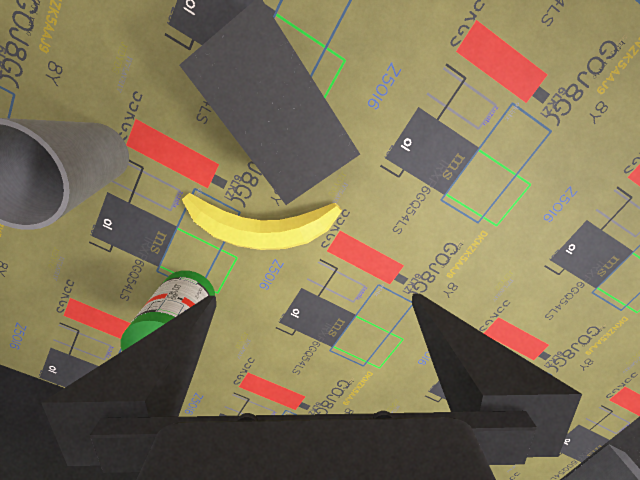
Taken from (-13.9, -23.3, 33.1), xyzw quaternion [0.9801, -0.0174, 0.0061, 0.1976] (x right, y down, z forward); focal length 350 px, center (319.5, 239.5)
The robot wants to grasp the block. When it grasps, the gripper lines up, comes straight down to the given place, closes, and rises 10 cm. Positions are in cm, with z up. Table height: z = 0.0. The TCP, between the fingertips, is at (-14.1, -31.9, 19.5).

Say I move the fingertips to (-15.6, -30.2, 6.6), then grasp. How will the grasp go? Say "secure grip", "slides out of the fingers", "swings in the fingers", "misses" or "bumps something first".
slides out of the fingers

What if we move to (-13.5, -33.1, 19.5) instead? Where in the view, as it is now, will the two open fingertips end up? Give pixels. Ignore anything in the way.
(232, 320) and (423, 318)

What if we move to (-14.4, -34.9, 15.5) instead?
(235, 307) and (385, 305)

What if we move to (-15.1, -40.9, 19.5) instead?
(221, 440) and (382, 437)

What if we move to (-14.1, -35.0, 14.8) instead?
(242, 301) and (388, 299)

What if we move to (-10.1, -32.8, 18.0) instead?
(306, 296) and (482, 294)

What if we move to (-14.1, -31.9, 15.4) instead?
(234, 260) and (393, 258)

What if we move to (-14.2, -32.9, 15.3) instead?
(236, 274) and (390, 273)
